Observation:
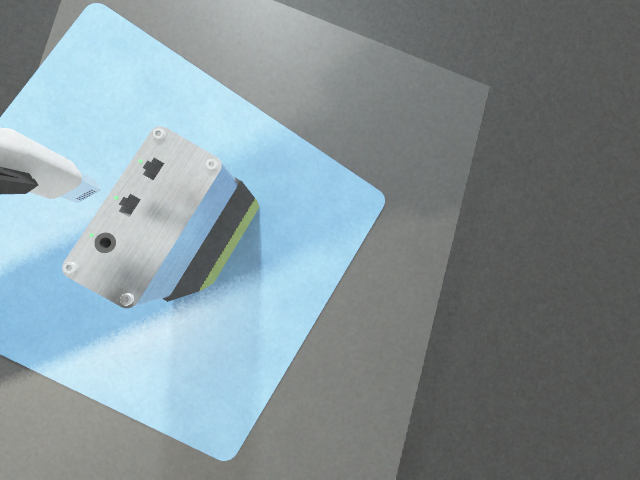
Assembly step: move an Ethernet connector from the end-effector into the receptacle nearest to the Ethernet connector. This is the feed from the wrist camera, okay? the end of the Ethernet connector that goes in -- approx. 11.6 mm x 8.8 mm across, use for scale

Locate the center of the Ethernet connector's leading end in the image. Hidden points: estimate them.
(86, 190)

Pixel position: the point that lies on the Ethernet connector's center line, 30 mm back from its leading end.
(25, 164)

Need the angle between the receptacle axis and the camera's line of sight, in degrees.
33°

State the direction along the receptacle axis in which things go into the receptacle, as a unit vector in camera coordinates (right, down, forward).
[-0.07, 0.06, 1.00]

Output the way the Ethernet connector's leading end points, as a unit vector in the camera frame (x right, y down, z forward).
[-0.12, 0.13, 0.98]

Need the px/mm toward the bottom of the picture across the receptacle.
1.8

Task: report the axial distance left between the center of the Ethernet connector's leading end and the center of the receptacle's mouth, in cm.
2.82 cm

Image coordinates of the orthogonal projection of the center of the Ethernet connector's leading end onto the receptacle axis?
(91, 193)

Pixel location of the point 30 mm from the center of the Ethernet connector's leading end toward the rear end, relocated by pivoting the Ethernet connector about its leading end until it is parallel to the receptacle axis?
(19, 170)

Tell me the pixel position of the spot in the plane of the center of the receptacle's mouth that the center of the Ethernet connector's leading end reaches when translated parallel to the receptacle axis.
(125, 202)

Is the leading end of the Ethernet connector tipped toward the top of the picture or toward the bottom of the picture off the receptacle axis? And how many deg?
down, 5°

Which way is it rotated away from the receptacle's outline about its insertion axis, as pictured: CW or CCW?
CW

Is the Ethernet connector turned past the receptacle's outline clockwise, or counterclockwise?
clockwise

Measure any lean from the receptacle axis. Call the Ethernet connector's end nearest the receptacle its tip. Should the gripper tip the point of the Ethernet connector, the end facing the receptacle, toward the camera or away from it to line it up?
Toward the camera

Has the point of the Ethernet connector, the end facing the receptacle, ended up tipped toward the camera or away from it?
Away from it

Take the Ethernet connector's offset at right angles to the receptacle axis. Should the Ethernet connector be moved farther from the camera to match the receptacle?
No

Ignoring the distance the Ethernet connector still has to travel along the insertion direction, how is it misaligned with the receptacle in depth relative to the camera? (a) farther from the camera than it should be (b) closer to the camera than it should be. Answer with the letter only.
a

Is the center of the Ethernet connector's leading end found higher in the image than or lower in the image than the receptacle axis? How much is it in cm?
higher, 0.06 cm

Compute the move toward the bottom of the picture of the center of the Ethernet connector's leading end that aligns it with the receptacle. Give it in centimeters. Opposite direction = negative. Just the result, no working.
0.06
